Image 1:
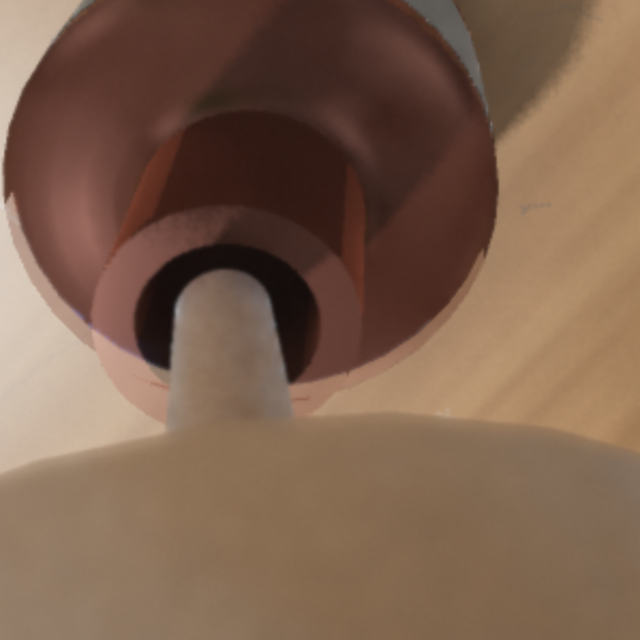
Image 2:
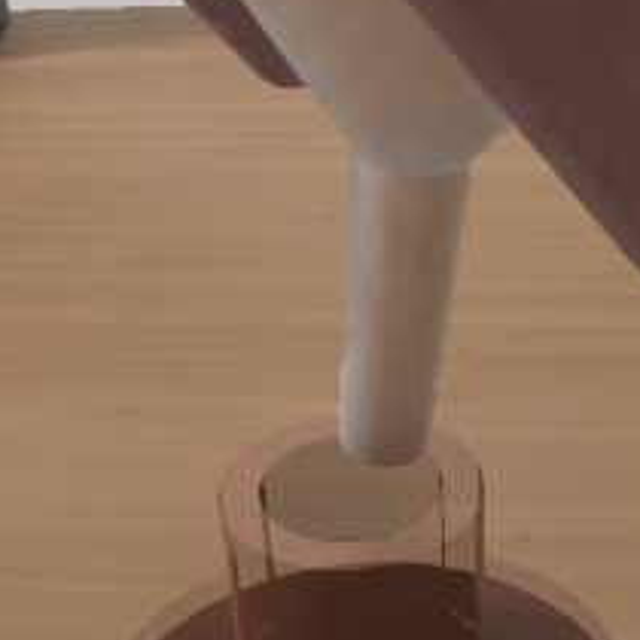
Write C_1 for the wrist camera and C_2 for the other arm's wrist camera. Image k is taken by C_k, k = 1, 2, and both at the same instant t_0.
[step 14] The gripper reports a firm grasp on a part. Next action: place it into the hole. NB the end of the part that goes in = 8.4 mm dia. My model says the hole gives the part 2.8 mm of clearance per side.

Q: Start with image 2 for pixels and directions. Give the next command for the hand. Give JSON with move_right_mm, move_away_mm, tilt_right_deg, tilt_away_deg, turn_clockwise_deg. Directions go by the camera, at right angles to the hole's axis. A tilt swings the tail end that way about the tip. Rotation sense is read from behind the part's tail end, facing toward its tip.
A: {"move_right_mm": -2.7, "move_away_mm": -1.5, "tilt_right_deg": -7, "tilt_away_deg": 6, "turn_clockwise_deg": 0}
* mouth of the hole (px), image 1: [228, 326]
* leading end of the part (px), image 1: [223, 312]
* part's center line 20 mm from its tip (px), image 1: [234, 472]
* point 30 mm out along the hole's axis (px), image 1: [165, 623]
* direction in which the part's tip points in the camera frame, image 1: [-0.23, -0.28, 0.93]
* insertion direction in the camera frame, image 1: [-0.09, -0.34, 0.94]
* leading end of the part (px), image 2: [383, 438]
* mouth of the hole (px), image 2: [350, 486]
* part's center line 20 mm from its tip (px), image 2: [407, 211]
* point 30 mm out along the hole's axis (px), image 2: [324, 118]
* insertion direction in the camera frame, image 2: [0.06, 0.89, 0.46]
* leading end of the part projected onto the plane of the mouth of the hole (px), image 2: [385, 472]
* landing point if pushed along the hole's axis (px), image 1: [228, 290]
